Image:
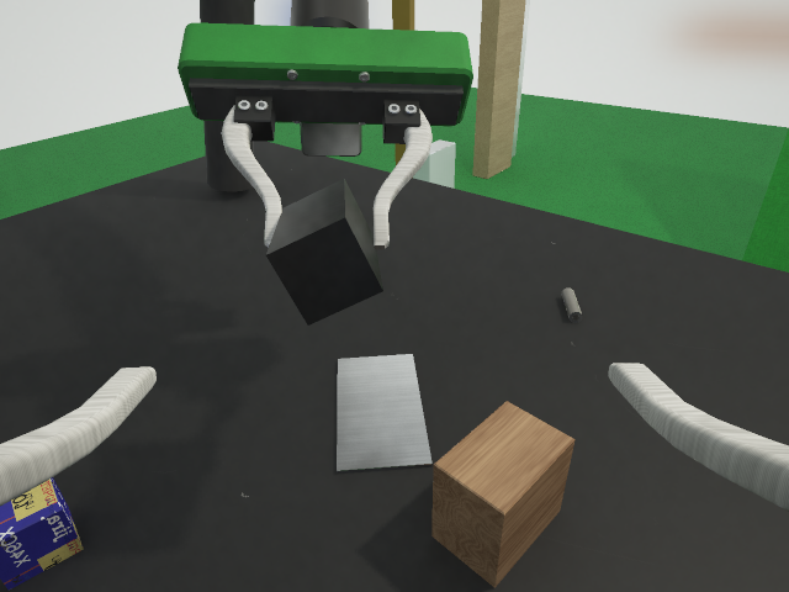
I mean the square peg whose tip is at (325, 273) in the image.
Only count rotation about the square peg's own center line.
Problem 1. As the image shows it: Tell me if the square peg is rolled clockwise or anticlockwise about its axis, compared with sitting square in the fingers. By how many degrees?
27° anticlockwise
